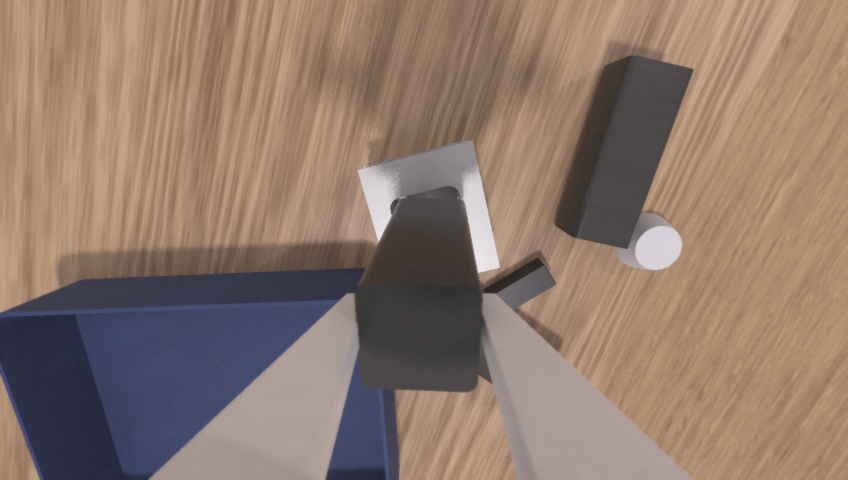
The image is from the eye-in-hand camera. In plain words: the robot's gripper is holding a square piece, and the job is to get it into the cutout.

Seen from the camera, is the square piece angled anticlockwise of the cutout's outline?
No

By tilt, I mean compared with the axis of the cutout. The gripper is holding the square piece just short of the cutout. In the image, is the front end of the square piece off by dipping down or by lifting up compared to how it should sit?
up

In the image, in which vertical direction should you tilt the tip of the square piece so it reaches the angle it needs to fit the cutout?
Down

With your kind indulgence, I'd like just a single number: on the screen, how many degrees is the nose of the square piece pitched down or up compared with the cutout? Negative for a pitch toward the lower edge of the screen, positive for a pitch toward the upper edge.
+5°

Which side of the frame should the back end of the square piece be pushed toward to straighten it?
Right

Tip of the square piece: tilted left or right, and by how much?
Right by 3°

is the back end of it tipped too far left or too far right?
left

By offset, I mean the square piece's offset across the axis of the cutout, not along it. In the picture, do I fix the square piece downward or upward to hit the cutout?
Fix it downward in the picture.

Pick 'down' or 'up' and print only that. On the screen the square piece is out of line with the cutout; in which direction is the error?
up

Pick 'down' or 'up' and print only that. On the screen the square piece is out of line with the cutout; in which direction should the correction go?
down
